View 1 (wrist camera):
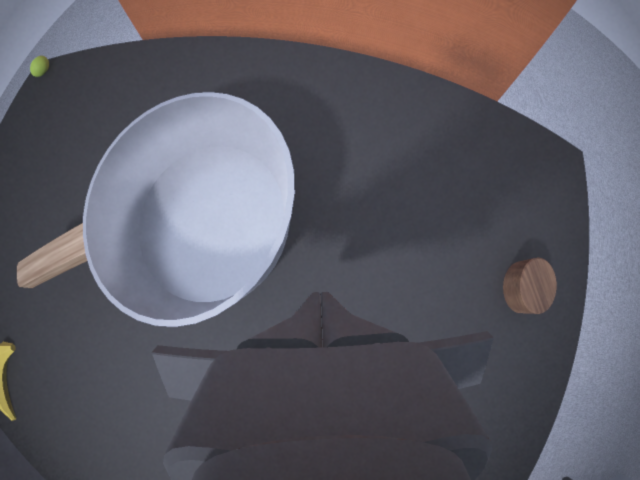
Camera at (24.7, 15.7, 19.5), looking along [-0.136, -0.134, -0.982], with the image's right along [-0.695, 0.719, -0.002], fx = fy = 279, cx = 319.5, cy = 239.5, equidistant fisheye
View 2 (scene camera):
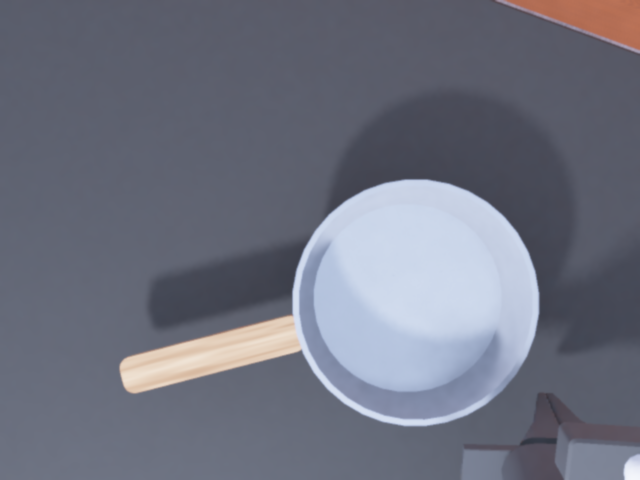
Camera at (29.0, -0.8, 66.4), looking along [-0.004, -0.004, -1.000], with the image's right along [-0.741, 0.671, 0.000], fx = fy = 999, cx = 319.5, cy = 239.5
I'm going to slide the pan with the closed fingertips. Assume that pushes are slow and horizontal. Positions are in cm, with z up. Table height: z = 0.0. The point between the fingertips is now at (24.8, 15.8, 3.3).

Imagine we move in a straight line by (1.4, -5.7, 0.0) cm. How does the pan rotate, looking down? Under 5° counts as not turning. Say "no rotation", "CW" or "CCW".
no rotation

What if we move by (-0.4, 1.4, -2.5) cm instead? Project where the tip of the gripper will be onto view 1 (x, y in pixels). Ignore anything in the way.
(339, 304)

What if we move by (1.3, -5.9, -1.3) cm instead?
(242, 245)

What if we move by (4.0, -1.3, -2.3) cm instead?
(264, 323)

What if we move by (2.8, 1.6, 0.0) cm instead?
(307, 347)

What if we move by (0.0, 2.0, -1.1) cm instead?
(344, 317)

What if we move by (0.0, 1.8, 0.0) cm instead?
(342, 316)
